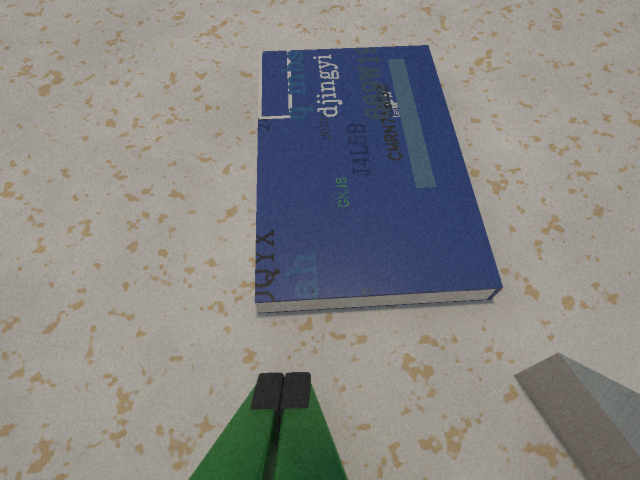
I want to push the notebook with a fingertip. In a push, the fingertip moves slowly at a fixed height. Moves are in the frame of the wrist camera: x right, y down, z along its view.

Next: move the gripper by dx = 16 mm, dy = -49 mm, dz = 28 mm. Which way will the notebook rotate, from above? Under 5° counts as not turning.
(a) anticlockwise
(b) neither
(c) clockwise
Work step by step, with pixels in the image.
The push goes from (285, 390) to (335, 232).
In the image, it goes mostly up.
The center of mass is at (357, 156).
The push's line passes through the center of mass.
Pushing up, through the center of mass, slides it with almost no turn.
Answer: b
